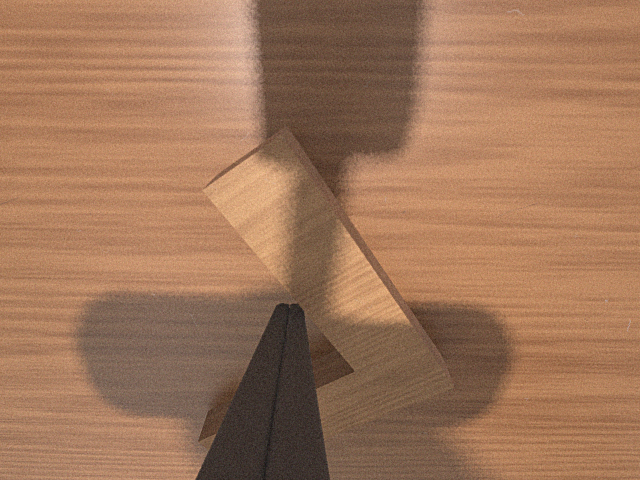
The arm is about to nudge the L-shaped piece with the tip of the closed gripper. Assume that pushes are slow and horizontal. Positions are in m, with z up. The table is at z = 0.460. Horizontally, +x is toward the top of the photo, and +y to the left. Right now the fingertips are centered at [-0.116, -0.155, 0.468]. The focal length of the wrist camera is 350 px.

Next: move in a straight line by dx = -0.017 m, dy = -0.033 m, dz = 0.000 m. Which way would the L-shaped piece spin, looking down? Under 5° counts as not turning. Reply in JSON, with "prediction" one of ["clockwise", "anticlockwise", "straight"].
{"prediction": "clockwise"}

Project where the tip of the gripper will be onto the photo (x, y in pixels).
[375, 342]
